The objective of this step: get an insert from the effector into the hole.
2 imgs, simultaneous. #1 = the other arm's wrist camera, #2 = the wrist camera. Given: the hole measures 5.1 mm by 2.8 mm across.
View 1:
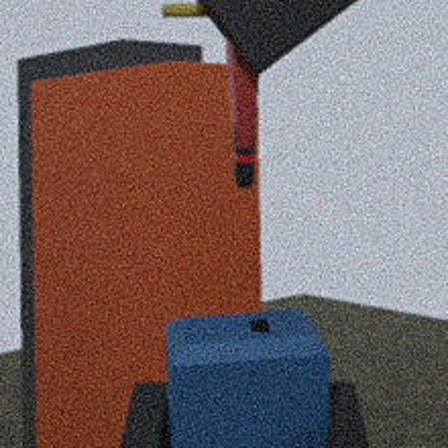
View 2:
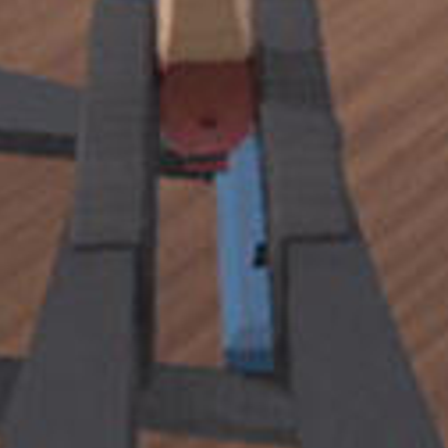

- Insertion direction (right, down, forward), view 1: [0.00, 0.98, 0.22]
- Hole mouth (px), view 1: [259, 325]
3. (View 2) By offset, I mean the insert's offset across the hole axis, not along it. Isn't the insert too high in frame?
Yes
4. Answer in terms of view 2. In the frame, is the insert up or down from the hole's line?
It's up from the line in the frame.
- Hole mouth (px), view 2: [272, 253]
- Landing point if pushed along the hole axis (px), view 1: [244, 351]
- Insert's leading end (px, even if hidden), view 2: [208, 165]
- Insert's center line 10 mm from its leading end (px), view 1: [242, 112]
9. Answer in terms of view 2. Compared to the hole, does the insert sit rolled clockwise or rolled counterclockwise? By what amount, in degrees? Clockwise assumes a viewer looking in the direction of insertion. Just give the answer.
Clockwise, 1°
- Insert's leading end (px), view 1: [243, 185]
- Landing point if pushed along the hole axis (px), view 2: [210, 225]
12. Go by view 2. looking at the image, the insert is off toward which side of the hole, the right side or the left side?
the left side
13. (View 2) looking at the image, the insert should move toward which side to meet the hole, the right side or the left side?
the right side
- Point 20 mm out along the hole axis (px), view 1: [259, 197]
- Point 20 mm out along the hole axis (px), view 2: [278, 207]
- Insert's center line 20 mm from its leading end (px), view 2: [206, 103]
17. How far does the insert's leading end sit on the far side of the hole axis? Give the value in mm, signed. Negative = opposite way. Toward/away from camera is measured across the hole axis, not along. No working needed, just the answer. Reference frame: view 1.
-7.6
